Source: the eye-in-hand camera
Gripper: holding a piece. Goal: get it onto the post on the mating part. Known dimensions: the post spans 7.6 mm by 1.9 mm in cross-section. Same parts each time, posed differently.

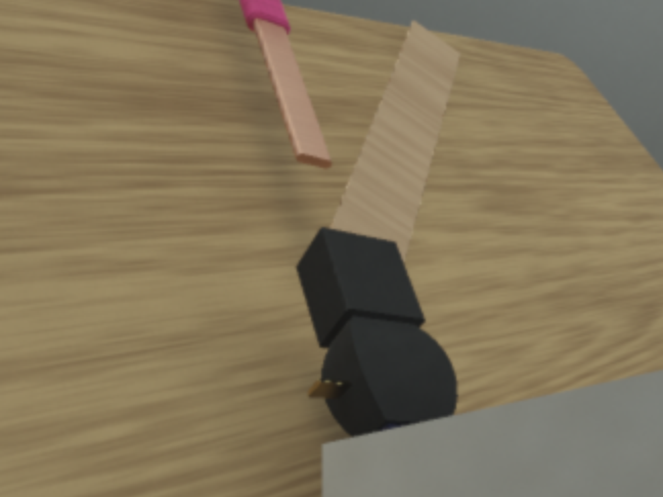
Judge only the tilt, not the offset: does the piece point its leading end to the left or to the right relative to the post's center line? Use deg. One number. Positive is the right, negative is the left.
0
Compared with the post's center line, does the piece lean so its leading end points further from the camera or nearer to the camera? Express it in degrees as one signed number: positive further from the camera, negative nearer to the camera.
0
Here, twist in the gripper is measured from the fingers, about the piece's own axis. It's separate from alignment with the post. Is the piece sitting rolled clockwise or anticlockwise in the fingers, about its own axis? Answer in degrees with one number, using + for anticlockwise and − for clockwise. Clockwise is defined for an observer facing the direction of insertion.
0
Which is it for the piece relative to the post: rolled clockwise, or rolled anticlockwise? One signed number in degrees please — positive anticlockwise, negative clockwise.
0
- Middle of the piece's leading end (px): [345, 254]
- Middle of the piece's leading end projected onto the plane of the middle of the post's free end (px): [314, 161]

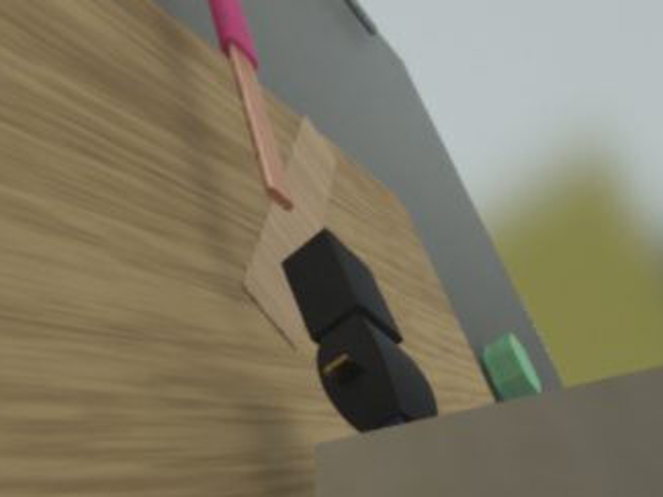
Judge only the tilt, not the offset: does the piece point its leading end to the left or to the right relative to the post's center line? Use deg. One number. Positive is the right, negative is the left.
-5
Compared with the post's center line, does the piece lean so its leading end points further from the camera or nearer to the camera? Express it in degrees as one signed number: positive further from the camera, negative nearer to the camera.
3
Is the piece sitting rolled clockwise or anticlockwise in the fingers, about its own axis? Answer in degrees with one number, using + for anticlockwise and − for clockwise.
-28
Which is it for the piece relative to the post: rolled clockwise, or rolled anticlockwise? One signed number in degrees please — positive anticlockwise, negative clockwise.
-1
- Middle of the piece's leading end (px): [326, 265]
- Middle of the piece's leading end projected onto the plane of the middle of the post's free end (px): [305, 196]

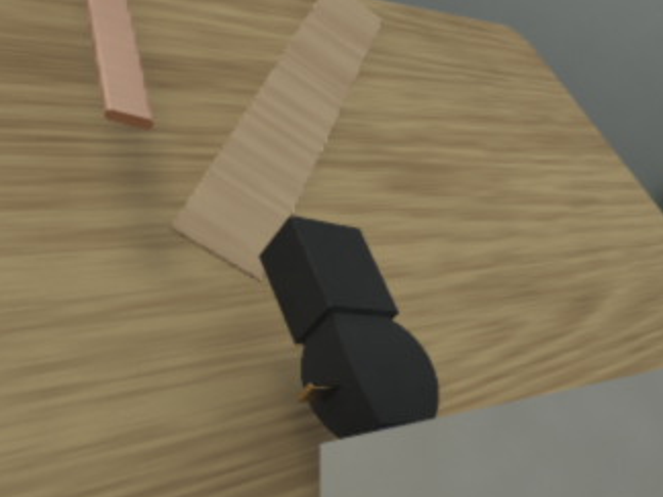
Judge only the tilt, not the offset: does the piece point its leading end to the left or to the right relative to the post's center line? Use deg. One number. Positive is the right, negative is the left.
-7
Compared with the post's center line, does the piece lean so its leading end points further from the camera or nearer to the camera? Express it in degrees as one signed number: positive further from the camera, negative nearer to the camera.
-7
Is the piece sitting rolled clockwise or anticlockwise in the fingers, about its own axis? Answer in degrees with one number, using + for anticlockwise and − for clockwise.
-7
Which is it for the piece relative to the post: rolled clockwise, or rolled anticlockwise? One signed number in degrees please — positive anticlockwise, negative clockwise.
-7
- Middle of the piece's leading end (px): [309, 241]
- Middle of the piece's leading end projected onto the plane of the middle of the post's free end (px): [285, 165]

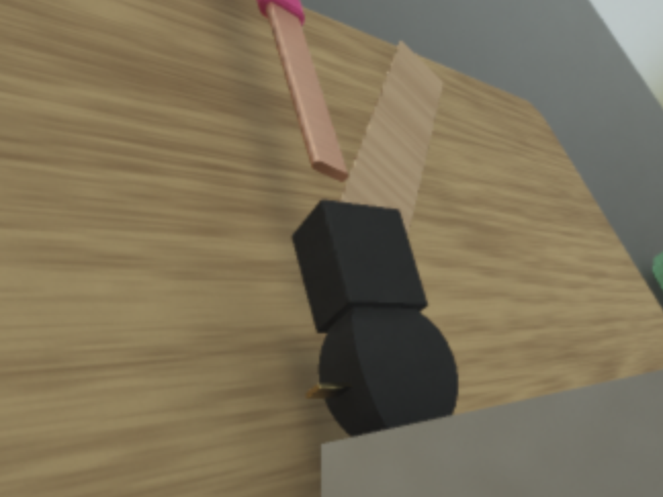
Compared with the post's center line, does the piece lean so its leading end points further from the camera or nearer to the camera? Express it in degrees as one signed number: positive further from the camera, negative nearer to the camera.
-11
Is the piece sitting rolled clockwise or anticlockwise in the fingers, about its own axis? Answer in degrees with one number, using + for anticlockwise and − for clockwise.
0
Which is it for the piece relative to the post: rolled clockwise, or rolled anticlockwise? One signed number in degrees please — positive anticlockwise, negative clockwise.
10
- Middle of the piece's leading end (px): [345, 222]
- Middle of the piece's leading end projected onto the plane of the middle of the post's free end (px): [329, 171]

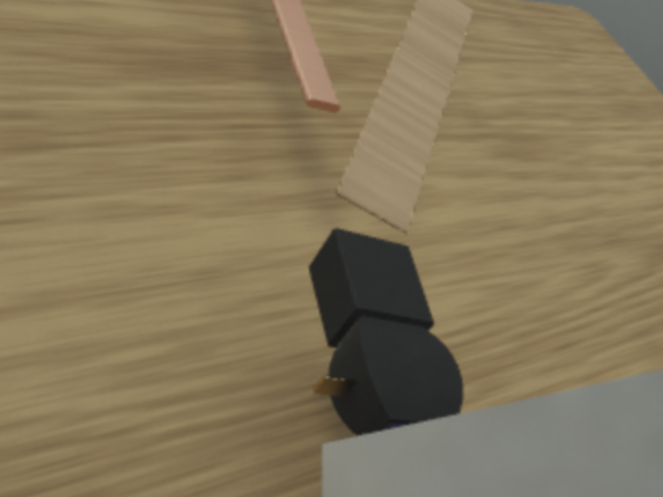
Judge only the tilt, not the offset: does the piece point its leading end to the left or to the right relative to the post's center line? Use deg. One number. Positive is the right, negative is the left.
2
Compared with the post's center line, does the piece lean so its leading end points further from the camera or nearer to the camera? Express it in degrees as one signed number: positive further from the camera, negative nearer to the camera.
2
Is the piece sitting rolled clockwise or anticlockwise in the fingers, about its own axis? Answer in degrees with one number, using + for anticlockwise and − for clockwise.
0
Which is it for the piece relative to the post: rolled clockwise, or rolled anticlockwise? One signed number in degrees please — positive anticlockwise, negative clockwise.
-4
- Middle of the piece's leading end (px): [358, 256]
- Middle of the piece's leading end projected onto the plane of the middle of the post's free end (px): [304, 101]

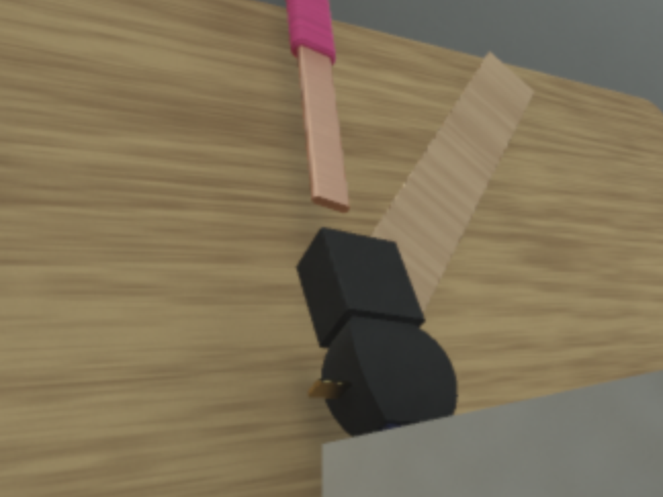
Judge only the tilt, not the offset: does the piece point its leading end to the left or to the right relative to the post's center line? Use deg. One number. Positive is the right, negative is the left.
-9
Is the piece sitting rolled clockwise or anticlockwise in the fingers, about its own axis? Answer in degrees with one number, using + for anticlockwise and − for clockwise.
0
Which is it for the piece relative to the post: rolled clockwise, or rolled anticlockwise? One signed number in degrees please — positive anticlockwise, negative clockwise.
0
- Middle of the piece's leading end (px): [345, 254]
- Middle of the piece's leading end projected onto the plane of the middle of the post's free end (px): [339, 205]

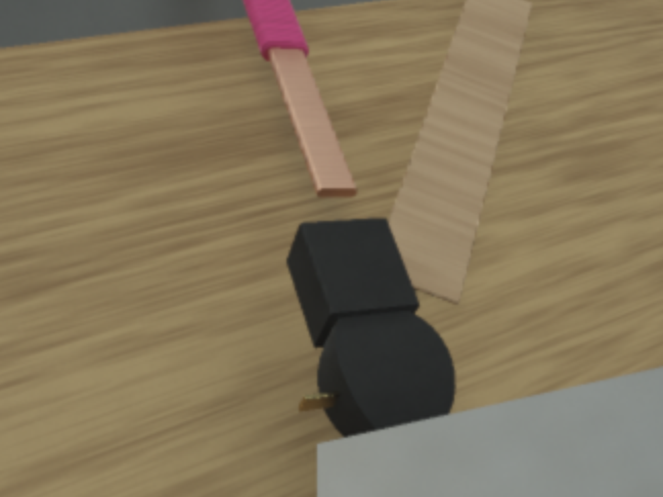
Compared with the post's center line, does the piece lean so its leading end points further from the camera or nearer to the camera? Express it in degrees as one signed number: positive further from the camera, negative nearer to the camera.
-8
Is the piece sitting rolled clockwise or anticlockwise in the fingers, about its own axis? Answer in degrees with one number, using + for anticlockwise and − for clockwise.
13
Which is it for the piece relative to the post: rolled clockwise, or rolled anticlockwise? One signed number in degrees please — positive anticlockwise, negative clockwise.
-1
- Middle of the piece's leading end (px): [335, 239]
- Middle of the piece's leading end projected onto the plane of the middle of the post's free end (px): [318, 191]

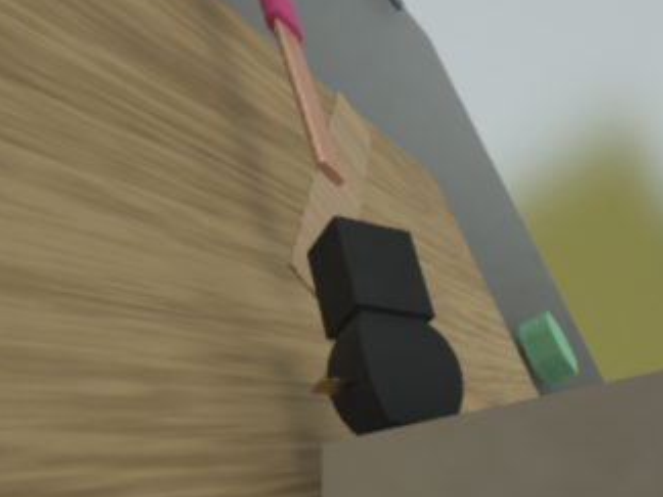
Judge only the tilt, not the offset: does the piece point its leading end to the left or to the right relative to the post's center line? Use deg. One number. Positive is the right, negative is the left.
2
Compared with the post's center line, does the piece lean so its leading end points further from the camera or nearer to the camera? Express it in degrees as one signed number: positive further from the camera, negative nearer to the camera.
-2
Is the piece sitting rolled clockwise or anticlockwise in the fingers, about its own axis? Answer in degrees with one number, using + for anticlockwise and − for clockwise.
0
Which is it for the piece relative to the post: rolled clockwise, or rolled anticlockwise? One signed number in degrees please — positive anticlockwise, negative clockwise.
25
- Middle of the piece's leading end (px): [358, 242]
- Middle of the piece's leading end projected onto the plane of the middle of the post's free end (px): [332, 164]
